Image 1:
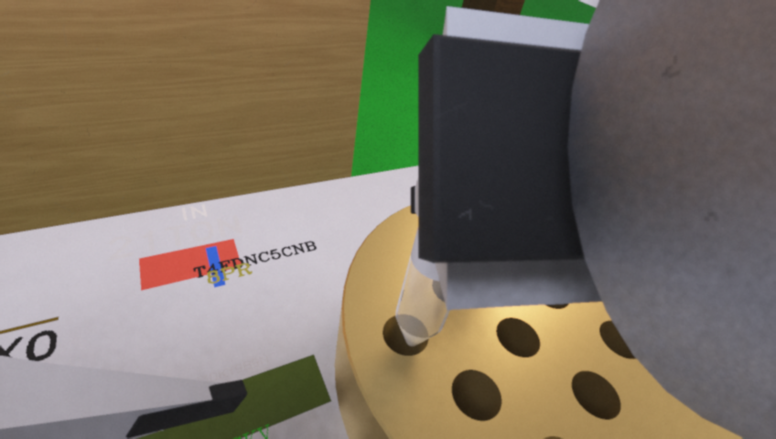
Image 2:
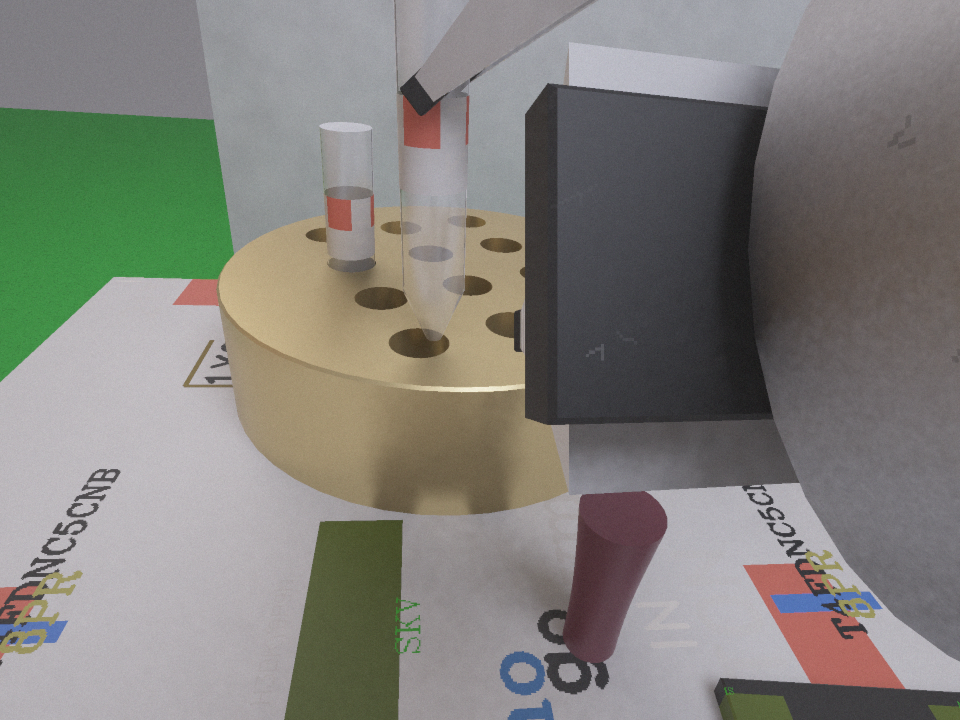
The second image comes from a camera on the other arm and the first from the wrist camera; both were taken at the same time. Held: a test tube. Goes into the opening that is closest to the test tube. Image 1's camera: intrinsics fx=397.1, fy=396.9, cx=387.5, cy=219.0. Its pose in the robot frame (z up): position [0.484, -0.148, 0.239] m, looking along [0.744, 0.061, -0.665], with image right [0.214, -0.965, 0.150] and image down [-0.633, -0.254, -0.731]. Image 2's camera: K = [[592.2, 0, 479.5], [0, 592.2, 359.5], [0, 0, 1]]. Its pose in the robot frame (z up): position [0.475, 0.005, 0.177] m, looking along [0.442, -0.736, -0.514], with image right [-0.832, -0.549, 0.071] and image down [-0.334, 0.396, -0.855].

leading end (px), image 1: (411, 341)
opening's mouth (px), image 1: (405, 334)
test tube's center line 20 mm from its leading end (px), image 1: (419, 317)
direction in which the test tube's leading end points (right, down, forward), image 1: [-0.15, 0.76, 0.64]
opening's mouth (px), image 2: (419, 342)
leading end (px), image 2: (433, 337)
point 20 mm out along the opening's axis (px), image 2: (420, 297)
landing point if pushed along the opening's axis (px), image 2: (433, 342)
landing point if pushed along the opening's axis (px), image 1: (410, 343)
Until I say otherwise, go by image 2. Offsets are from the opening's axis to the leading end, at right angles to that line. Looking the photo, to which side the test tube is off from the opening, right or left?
Right
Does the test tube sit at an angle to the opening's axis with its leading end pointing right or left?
right
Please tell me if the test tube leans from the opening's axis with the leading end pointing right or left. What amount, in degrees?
2° right
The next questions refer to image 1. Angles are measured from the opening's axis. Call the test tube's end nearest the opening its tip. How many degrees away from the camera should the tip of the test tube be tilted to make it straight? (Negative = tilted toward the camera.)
2°
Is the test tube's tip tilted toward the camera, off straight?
Yes.
